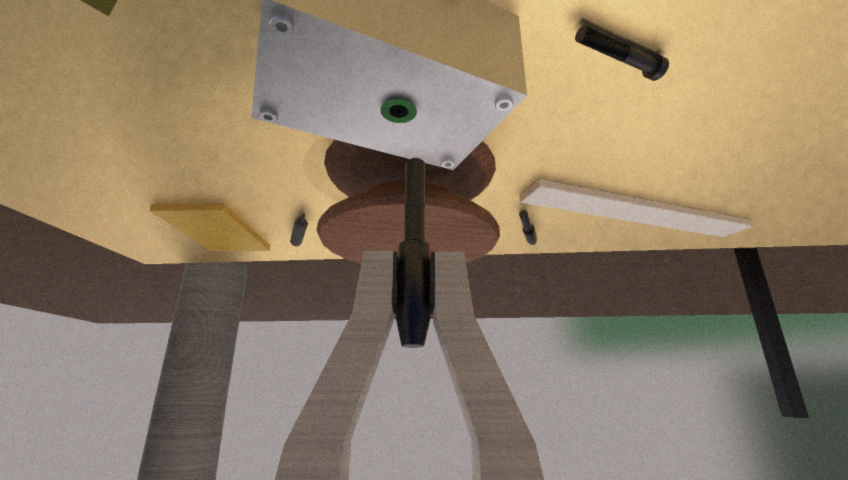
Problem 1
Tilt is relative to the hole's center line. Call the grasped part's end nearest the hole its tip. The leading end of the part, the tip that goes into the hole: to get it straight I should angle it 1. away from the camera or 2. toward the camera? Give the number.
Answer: 2
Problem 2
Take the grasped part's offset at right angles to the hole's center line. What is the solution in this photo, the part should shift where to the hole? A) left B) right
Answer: A
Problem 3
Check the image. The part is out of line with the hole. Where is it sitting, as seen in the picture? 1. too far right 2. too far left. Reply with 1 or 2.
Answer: 1
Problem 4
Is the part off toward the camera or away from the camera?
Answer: toward the camera
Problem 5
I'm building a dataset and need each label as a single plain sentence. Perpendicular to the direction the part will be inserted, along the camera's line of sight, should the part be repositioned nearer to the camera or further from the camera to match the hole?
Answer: It should be repositioned further from the camera.
